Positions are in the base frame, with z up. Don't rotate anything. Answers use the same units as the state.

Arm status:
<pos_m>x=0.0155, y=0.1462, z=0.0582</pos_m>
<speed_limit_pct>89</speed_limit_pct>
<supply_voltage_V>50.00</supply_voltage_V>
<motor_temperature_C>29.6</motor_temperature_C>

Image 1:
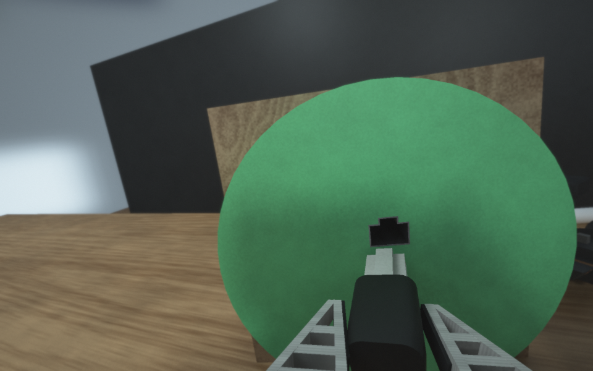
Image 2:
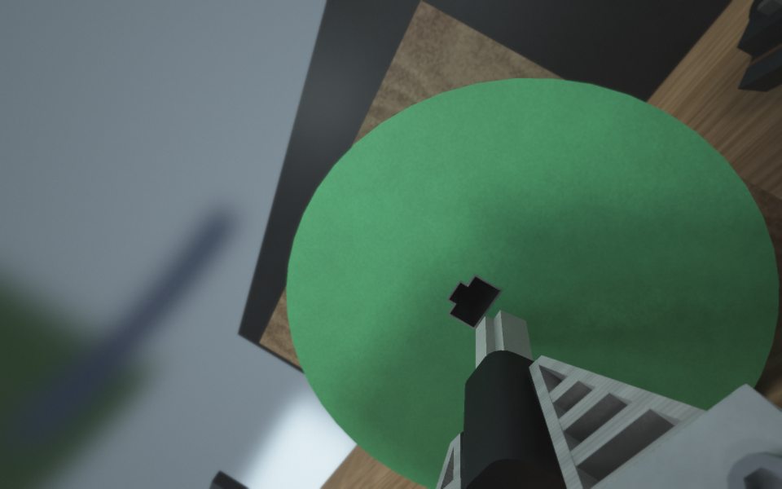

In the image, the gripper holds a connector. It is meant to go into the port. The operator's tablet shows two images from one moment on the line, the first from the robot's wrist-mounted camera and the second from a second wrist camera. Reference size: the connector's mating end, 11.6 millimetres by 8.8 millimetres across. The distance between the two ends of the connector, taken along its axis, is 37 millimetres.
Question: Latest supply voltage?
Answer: 50.00 V
